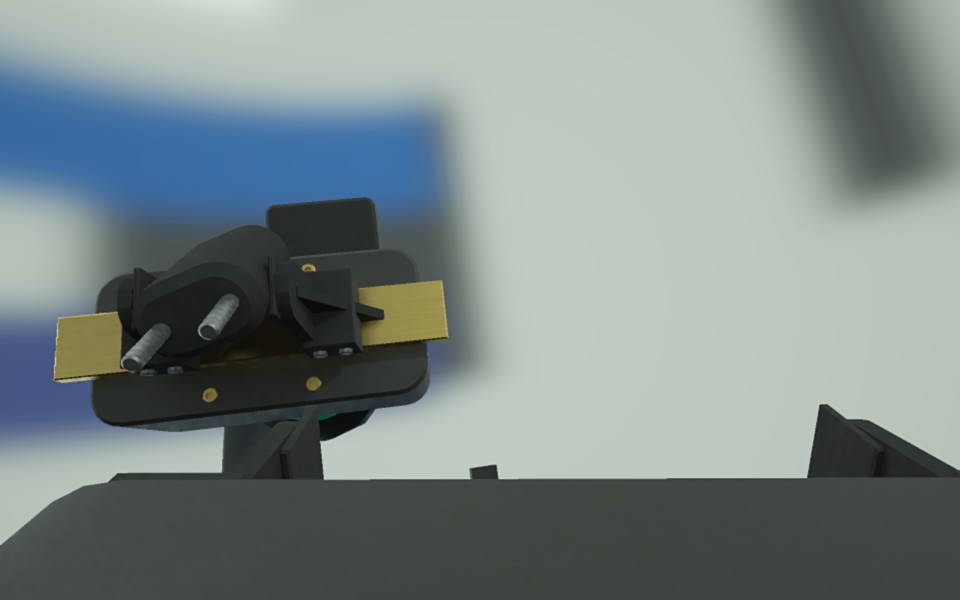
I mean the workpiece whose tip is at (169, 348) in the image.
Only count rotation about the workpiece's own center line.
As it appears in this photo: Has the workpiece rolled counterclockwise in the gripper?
Yes
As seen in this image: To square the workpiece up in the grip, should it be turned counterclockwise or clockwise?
Clockwise
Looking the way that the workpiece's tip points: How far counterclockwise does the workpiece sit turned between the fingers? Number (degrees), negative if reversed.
-19
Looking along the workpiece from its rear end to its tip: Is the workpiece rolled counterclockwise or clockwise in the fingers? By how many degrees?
19° clockwise
